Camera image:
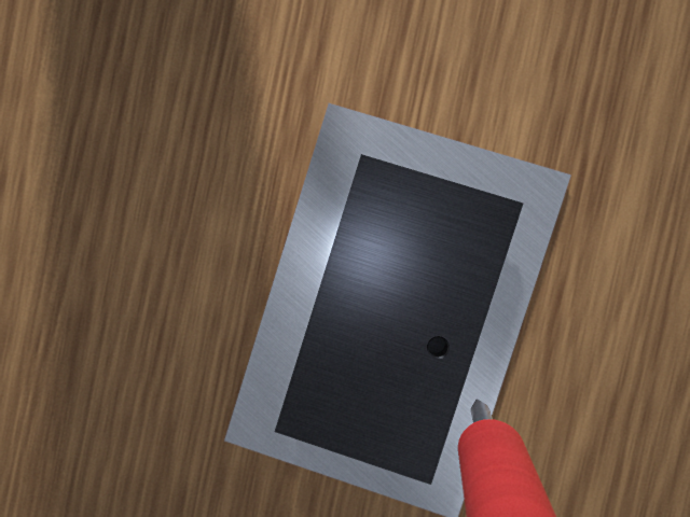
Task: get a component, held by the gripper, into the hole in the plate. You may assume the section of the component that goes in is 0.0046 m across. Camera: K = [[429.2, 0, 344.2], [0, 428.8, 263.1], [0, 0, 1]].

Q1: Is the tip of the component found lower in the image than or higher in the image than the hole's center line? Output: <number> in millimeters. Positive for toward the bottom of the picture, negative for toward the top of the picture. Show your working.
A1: Tip at (477, 400), hole at (438, 347)
Gap along the axis ≈ 50.7 mm
Pushed straight in, it lands at (443, 355)
Its miss has a component of 7.9 px toward the bottom of the picture
Scale that way ≈ 2.6 px/mm
Offset = 7.9 / 2.6 = 3.0 mm
=> 3.0
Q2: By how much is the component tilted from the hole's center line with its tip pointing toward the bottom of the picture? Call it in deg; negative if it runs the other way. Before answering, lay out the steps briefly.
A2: Tip at (477, 400)
30 mm back along its center line: (493, 460)
If it were straight, that would be at (515, 452)
The difference has a component of 9.6 px toward the bottom of the picture
At about 5.08 px/mm, that's 9.6 / 5.08 = 1.9 mm
Its back end leans asin(1.9 / 30) = 4° that way, so its tip points toward the top of the picture
=> -4
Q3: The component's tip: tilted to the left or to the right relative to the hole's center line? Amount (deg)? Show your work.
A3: Tip at (477, 400)
30 mm back along its center line: (493, 460)
If it were straight, that would be at (515, 452)
The difference has a component of 21.5 px to the left
At about 5.23 px/mm, that's 21.5 / 5.23 = 4.1 mm
Its back end leans asin(4.1 / 30) = 8° that way, so its tip points to the right
=> 8 deg right
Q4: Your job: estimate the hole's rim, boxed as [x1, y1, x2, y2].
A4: [428, 337, 448, 357]
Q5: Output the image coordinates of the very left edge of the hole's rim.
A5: (428, 347)
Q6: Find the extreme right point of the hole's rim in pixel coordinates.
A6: (448, 347)
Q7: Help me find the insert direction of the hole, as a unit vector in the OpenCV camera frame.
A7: [0.06, -0.02, 1.00]
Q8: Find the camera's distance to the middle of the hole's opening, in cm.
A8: 17.1 cm
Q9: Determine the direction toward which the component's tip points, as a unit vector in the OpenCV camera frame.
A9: [0.19, -0.08, 0.98]
